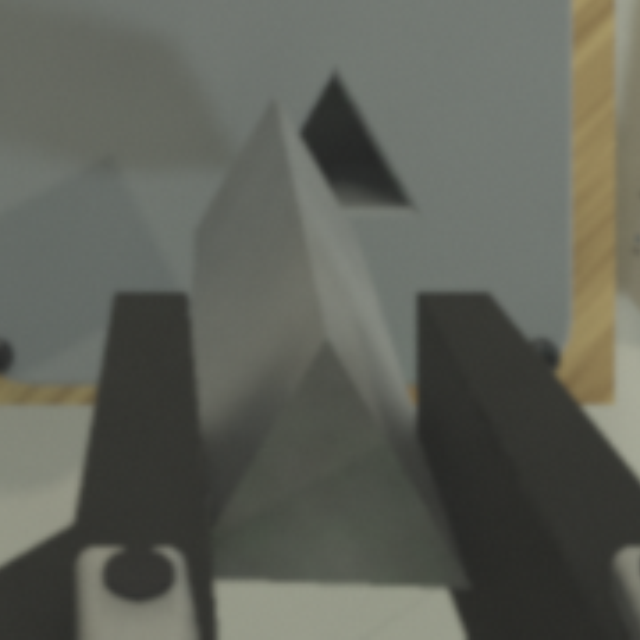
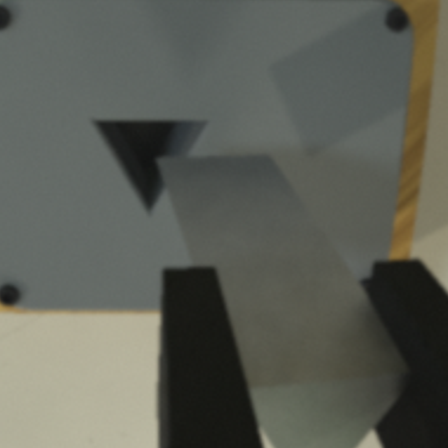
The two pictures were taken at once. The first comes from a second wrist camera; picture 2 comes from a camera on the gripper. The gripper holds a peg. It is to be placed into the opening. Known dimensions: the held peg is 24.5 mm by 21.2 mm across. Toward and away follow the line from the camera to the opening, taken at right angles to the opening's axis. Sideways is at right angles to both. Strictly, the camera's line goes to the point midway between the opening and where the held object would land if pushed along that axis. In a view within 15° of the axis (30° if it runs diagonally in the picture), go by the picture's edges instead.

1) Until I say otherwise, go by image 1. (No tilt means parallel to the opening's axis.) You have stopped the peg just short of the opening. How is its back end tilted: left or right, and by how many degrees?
Left, 3°

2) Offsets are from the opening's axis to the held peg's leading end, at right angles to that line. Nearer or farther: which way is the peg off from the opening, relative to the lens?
Nearer

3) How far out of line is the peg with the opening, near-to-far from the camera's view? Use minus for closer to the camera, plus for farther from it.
-6.2 mm

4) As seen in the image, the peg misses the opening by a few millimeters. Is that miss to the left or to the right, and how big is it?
To the left, 10.0 mm

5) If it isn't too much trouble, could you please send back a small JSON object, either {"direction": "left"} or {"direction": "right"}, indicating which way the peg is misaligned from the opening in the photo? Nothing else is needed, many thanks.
{"direction": "left"}

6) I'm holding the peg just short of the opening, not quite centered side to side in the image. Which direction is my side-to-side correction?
Rightward.
